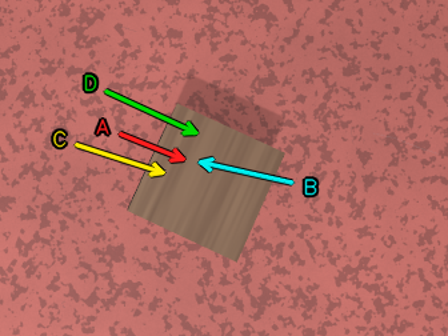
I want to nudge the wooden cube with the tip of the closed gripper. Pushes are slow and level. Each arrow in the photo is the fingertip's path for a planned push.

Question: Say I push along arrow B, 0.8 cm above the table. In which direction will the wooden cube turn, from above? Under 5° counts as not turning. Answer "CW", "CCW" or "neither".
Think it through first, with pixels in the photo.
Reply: The push goes from [291, 182] to [201, 162].
In the photo, it goes mostly left.
The center of mass is at [199, 183]. Projected to the push's height, it's at [194, 183].
The push's line passes above the center of mass.
Pushing left, above the center of mass, turns it counterclockwise.
Answer: CCW
